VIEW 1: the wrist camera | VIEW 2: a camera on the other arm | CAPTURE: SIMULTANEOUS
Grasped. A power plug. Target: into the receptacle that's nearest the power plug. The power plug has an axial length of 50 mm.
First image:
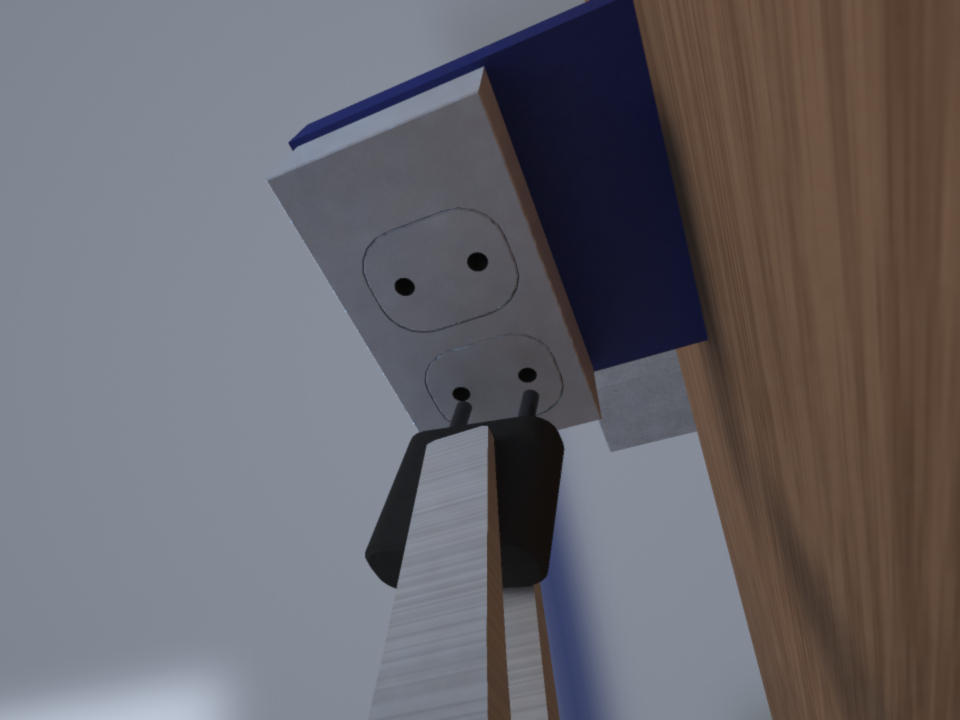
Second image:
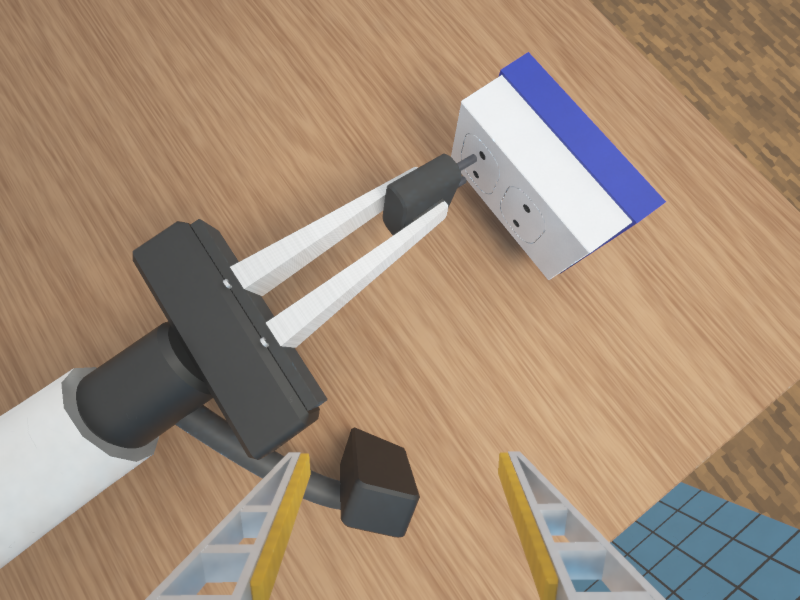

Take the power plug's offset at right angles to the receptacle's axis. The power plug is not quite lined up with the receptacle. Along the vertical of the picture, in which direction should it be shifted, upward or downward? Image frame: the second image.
Downward
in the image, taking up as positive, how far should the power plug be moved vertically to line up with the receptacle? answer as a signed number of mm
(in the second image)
-1.2 mm
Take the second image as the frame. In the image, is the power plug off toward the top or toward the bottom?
Top
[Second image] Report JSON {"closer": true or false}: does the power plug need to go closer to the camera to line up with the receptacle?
{"closer": true}
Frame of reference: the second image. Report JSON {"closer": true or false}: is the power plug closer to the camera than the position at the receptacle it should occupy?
{"closer": false}
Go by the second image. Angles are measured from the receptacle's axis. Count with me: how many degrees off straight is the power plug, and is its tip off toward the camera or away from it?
9 degrees, away from the camera.
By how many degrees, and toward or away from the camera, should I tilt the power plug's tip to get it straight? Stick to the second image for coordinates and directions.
9 degrees, toward the camera.
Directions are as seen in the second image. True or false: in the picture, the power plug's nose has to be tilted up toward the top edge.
True
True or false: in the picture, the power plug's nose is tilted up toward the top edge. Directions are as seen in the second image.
False
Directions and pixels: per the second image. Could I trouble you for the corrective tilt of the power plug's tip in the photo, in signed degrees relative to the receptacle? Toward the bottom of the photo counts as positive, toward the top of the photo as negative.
-3°
